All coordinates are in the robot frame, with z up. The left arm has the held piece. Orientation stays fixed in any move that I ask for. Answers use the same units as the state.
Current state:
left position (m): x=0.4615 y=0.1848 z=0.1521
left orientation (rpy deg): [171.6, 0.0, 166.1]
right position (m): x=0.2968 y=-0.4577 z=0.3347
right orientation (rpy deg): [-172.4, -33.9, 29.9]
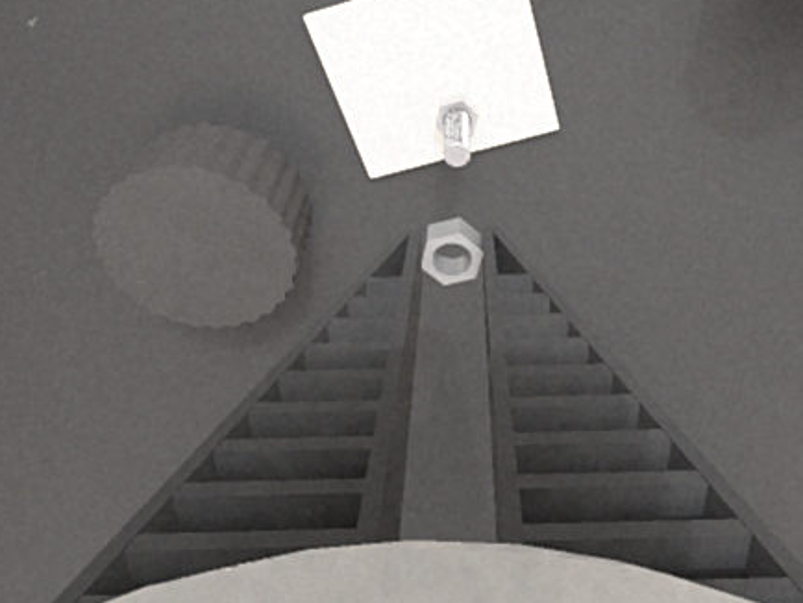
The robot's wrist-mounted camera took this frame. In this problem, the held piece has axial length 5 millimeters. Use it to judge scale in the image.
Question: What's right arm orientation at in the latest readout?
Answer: [-172.4, -33.9, 29.9]
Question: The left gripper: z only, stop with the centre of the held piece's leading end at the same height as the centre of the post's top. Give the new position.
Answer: x=0.4615 y=0.1848 z=0.1148
